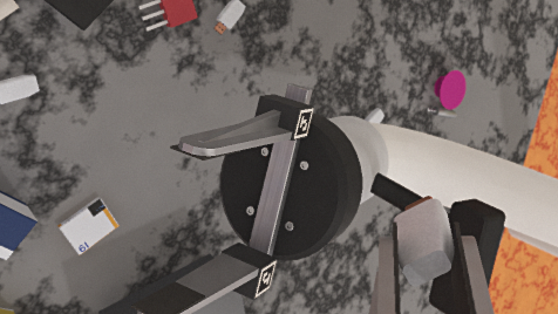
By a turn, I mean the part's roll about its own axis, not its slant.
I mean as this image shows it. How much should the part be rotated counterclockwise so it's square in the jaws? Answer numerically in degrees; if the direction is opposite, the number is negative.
-28

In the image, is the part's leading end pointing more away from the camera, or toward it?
Away

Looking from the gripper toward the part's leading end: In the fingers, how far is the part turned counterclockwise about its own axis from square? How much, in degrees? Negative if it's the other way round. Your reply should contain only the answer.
28
